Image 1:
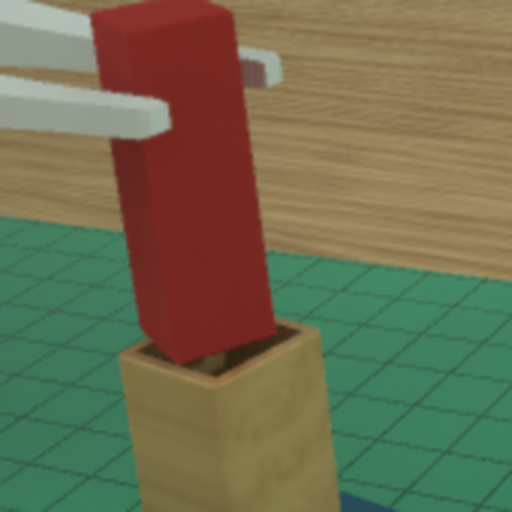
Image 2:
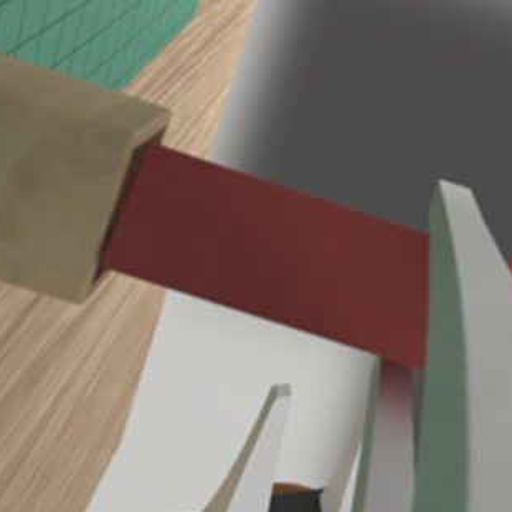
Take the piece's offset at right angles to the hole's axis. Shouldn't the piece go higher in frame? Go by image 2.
Yes
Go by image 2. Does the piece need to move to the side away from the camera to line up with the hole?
Yes
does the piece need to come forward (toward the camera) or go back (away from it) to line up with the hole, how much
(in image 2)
back, 2 mm
